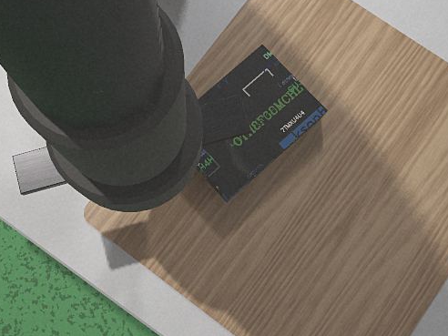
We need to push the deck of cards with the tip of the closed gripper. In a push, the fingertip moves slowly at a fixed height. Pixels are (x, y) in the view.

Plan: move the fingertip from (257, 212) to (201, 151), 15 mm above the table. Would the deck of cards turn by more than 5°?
Yes.
